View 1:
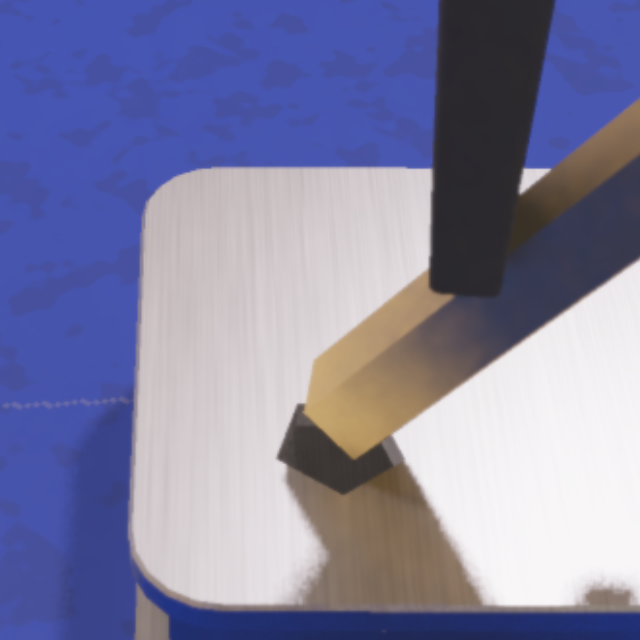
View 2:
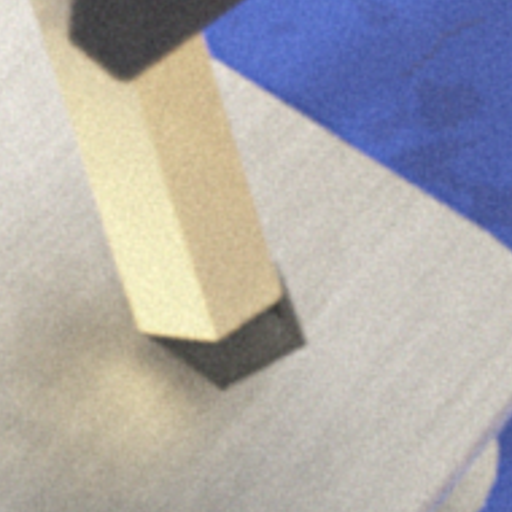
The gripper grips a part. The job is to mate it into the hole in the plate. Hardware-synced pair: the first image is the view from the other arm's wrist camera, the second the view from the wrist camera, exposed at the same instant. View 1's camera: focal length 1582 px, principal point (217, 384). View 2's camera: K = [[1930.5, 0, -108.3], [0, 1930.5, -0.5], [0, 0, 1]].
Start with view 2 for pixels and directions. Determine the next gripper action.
Swing the part's upper end 22.7° right and 25.9° towards the camera, pivoting on its bottom. Turn it 8.7° clockwise, as seen from its upper end. Shift the part 1.0 mm right and 1.2 mm away from the camera. Then slide it straight in.
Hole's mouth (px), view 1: (339, 443)
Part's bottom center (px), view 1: (343, 410)
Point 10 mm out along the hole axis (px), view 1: (347, 364)
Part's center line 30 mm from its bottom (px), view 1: (583, 230)
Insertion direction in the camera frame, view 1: [-0.01, 0.69, 0.72]
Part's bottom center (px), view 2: (210, 305)
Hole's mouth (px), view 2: (224, 314)
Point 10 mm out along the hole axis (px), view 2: (236, 235)
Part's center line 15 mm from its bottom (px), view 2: (148, 113)
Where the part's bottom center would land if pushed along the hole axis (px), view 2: (208, 325)
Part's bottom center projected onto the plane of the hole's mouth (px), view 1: (341, 430)
